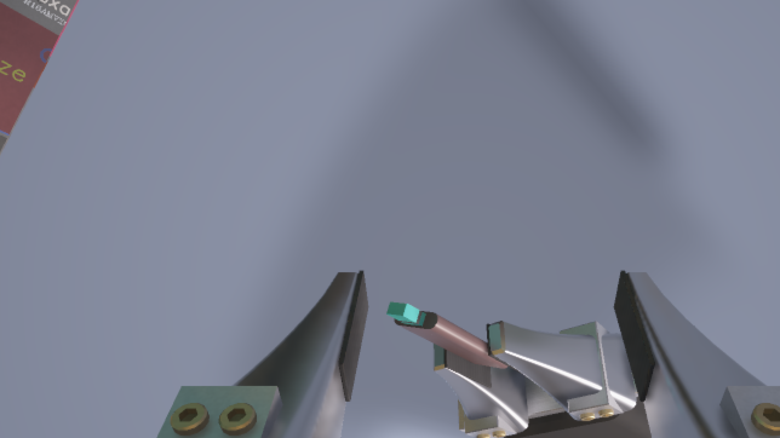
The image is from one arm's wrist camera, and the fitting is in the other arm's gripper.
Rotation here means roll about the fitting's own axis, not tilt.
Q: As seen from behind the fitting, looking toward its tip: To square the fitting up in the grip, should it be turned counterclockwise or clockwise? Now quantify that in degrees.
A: Clockwise, 22°

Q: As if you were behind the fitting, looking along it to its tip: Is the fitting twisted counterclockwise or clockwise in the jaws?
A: Counterclockwise
